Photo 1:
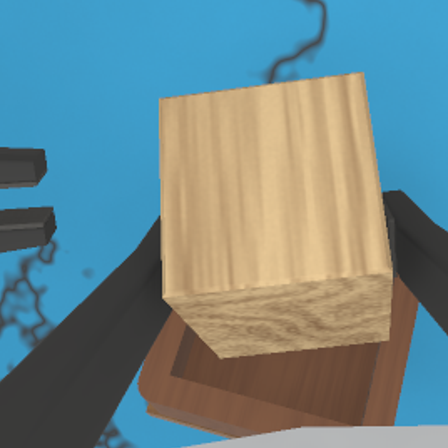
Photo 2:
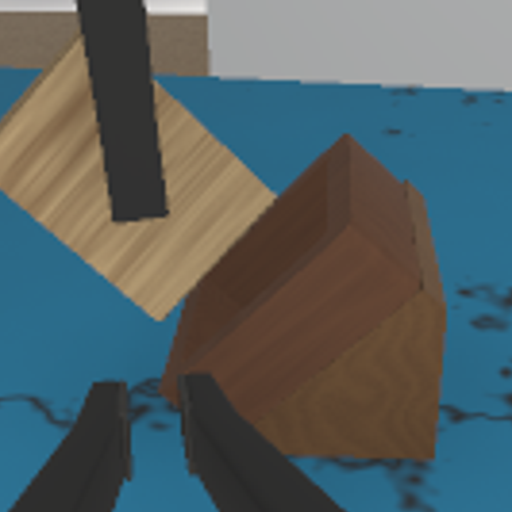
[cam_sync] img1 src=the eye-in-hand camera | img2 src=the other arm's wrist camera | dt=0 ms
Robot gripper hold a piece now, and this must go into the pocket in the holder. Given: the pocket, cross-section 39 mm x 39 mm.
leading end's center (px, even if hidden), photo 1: [296, 269]
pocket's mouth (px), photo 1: [289, 307]
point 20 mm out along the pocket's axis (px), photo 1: [287, 276]
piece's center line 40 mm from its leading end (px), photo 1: [271, 190]
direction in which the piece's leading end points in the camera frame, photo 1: [0.11, 0.40, 0.91]
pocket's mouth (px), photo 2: [256, 257]
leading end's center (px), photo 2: [203, 242]
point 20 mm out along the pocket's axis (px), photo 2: [181, 193]
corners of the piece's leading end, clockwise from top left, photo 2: [240, 173], [275, 200], [162, 320], [144, 278]
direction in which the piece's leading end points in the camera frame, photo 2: [0.73, 0.61, 0.32]
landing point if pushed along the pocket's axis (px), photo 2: [239, 273]
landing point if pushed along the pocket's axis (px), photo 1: [297, 284]
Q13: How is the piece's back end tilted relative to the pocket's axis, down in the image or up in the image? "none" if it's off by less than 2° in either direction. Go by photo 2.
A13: none
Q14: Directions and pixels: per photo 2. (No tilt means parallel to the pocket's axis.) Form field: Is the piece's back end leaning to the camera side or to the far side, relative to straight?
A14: The back end leans 5° to the camera side.
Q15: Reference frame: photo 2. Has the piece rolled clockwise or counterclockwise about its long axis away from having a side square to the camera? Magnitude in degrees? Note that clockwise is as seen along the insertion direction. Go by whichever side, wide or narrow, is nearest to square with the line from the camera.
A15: clockwise, 3°
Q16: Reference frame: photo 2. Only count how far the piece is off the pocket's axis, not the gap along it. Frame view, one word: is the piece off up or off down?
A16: down
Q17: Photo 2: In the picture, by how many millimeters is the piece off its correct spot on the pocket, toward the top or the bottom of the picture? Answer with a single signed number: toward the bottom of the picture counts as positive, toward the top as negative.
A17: +5 mm
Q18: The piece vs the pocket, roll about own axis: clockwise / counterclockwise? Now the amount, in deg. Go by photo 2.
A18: counterclockwise, 20°
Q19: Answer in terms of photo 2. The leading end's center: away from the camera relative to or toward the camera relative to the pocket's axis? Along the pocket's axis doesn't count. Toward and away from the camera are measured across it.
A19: away
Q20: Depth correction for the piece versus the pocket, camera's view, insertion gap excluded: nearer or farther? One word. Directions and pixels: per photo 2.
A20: nearer
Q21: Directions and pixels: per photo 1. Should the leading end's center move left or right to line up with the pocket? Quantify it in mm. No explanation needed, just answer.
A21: left, 2 mm
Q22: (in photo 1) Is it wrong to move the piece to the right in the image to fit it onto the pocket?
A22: Yes
